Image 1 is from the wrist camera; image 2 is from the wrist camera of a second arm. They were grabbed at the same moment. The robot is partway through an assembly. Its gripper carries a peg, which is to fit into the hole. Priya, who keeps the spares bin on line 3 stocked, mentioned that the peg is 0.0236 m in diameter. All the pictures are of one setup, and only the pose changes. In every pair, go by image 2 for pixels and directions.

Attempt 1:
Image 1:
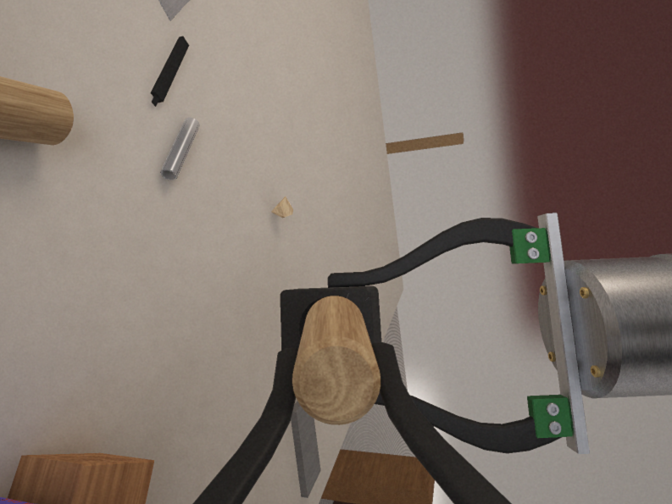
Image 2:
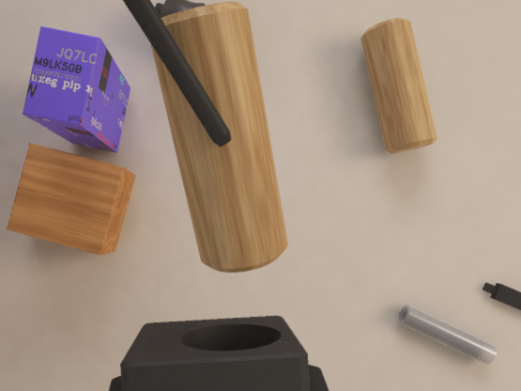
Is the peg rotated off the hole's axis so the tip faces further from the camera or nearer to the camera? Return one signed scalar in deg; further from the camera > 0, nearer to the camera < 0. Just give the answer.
17.0
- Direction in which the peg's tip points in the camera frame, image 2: [0.21, 0.93, 0.29]

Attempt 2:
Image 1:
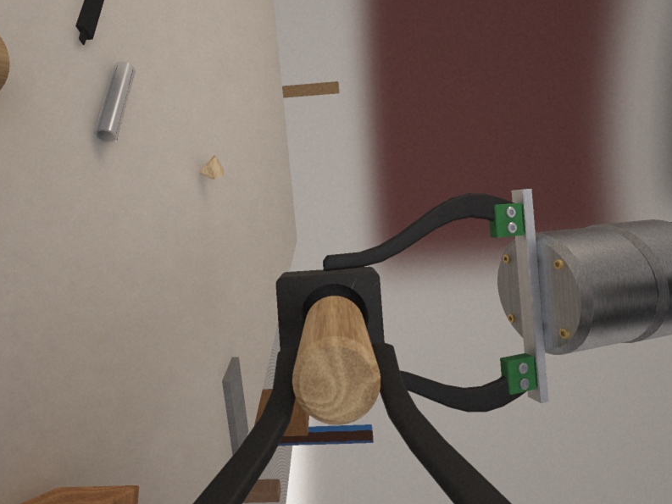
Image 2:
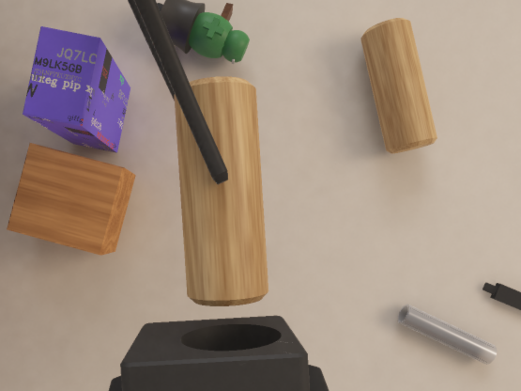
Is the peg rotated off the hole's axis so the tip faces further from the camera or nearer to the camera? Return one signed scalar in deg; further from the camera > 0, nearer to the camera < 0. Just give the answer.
0.0
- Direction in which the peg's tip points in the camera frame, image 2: [0.06, 1.00, 0.02]

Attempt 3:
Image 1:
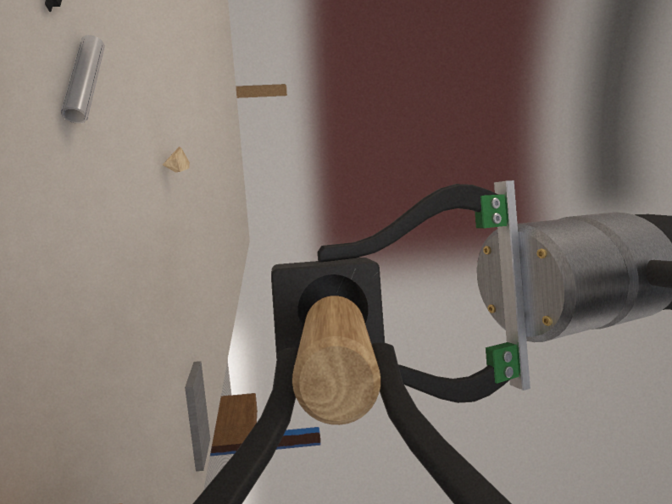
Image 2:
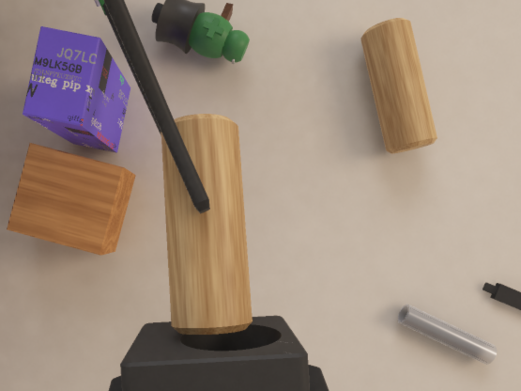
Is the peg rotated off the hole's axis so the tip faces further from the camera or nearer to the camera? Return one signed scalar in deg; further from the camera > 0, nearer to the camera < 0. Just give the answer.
-7.4
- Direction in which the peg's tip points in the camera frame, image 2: [0.06, 0.99, -0.11]
